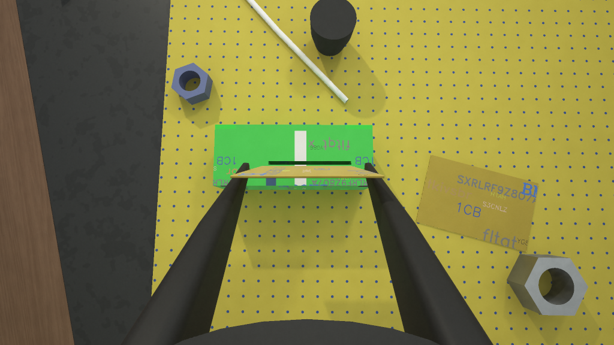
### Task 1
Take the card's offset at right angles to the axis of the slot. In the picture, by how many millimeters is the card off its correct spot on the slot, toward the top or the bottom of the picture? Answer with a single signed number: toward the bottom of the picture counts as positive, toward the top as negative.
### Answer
+5.3 mm
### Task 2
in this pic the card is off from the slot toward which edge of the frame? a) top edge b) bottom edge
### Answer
b
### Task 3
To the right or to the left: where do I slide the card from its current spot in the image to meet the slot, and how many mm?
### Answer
To the right, 2.3 mm
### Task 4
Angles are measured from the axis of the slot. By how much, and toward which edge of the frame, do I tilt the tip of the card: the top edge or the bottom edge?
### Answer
11° toward the bottom edge
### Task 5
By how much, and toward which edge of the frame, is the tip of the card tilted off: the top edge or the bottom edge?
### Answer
11° toward the top edge
